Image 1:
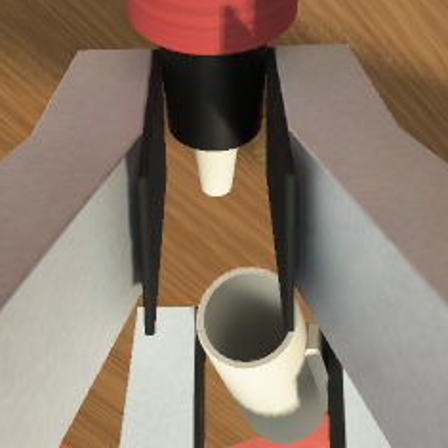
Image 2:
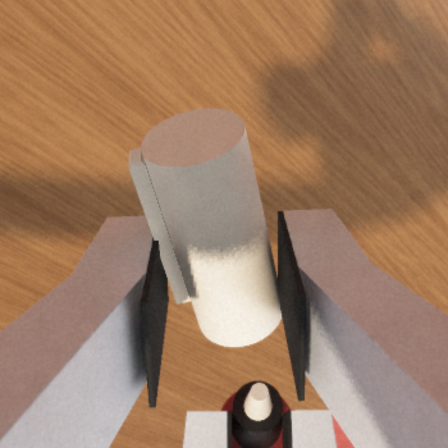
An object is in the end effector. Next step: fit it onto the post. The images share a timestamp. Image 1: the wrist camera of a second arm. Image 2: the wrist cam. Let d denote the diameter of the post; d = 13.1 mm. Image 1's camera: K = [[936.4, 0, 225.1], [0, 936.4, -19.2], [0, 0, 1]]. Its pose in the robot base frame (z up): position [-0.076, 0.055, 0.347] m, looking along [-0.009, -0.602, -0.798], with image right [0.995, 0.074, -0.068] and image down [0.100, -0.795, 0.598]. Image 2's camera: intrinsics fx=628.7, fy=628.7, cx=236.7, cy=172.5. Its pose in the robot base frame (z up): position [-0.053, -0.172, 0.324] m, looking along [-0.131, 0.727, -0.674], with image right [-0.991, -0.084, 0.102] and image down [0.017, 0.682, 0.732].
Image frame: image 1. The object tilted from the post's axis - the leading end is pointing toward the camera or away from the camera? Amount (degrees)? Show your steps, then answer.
Leading end at x=247, y=316
30 mm back along its center line: x=277, y=380
If it were straight, that would be at x=247, y=439
The difference has a component of 50.9 px away from the camera
At about 5.27 px/mm, that's 50.9 / 5.27 = 9.7 mm
Its back end leans asin(9.7 / 30) = 19° that way, so its leading end points toward the camera
So: Toward, 19°

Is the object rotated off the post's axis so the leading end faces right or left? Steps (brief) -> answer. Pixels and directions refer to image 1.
Leading end at x=247, y=316
30 mm back along its center line: x=277, y=380
If it were straight, that would be at x=247, y=439
The difference has a component of 31.6 px right
At about 5.86 px/mm, that's 31.6 / 5.86 = 5.4 mm
Its back end leans asin(5.4 / 30) = 10° that way, so its leading end points left
So: Left

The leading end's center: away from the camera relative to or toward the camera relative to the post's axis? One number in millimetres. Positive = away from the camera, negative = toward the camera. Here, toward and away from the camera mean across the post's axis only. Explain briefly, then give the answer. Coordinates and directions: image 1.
Image 1: leading end at x=247, y=316, post at x=216, y=185
Image 2: leading end at x=240, y=312, post at x=259, y=391
Let g be the gap along the axis, d the offset away from image 1's camera, and s the offset to the right in image 1
s ≈ 4.1 mm
In image 1 it looks 19.3 mm out along the axis: 0.74 g - 0.68 d + 0.02 s = 19.3
In image 2 it looks 13.3 mm out along the axis: 0.29 g + 0.94 d - 0.15 s = 13.3
Solving: g = 30.8 mm, d = 5.3 mm
So: 5.3
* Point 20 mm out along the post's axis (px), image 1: x=218, y=293
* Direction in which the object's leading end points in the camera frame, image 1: [-0.19, -0.64, -0.75]
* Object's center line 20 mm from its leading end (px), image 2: x=218, y=231
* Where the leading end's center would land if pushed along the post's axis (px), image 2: x=239, y=369
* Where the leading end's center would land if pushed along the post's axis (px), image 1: x=247, y=158

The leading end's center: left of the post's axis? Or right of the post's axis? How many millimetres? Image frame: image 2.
Left, 4.6 mm

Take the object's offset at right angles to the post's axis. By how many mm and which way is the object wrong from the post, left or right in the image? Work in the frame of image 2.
4.6 mm left
